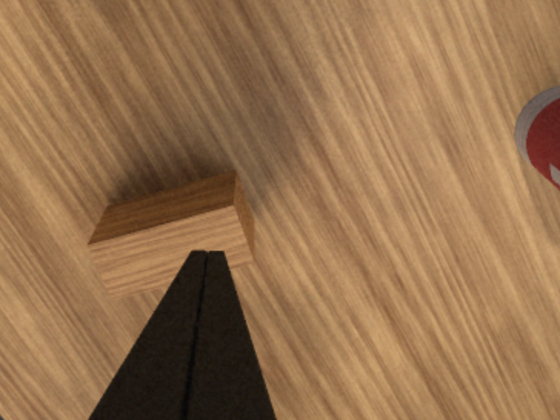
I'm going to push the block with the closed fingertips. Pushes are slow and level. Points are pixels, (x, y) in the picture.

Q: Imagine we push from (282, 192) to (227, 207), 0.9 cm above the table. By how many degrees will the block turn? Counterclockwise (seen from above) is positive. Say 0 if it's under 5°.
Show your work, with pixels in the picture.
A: In the picture, it goes mostly left.
The center of mass is at (176, 232). Projected to the push's height, it's at (179, 221).
The push's line passes through the center of mass.
Pushing left, through the center of mass, slides it with almost no turn.
Answer: 0
